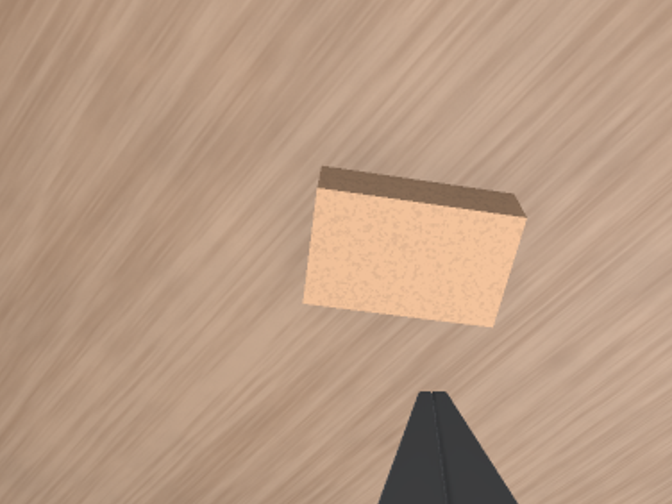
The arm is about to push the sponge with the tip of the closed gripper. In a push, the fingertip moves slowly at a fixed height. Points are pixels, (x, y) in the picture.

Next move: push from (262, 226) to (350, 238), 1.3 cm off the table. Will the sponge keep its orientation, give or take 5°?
Yes
